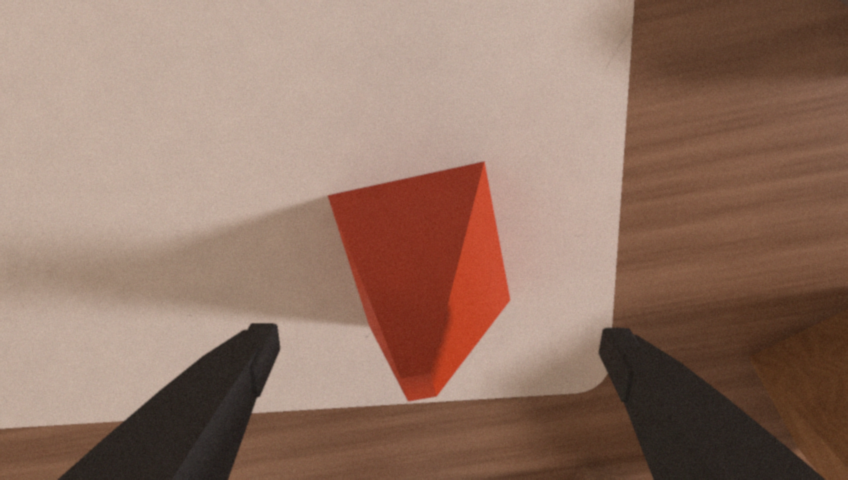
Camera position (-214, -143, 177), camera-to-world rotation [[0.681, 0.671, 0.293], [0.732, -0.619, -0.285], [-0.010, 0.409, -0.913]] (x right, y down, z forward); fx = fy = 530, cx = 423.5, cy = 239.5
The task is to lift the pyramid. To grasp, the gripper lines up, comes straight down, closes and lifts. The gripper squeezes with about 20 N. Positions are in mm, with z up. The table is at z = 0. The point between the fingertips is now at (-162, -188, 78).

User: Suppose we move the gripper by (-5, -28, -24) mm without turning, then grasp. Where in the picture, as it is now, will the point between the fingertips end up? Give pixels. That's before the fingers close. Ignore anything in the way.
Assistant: (349, 336)

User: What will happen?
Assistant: It's held firmly, and lifts cleanly.
